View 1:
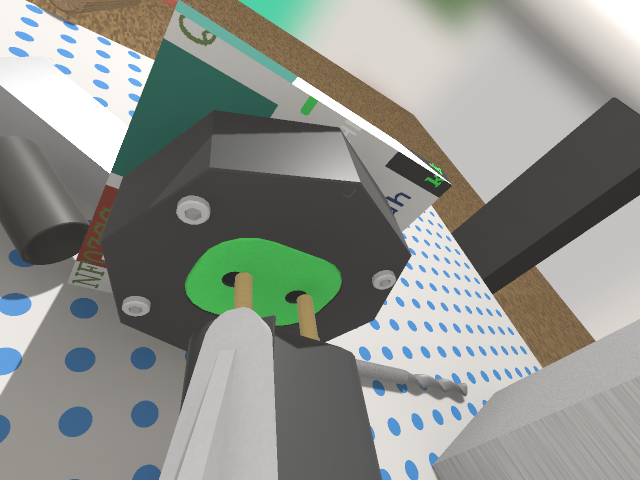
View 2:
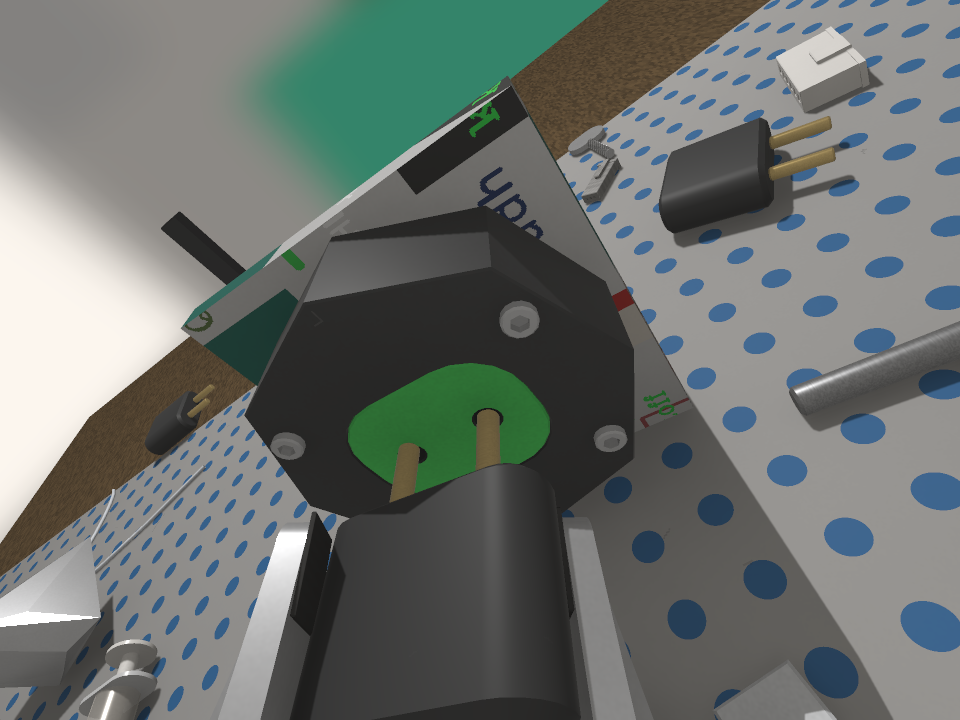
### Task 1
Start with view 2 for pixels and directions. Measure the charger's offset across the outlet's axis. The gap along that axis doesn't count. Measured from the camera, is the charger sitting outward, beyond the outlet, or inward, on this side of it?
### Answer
Inward
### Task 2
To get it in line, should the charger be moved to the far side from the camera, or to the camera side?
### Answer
To the far side from the camera, 2.5 mm.
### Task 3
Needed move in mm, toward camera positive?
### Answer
-2.5 mm
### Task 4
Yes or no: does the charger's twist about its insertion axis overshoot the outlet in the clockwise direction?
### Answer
Yes
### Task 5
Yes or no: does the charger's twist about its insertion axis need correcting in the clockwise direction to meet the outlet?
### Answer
No
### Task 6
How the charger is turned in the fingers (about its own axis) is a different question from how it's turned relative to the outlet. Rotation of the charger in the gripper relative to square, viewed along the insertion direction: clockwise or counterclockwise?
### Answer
Counterclockwise
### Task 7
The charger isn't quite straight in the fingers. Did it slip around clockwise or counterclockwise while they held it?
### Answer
It slipped around counterclockwise, 32 degrees.
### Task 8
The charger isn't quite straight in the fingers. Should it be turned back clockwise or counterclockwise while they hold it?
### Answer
It should be turned back clockwise, 32 degrees.
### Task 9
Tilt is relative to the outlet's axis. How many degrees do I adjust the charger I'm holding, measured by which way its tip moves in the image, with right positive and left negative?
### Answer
-2°
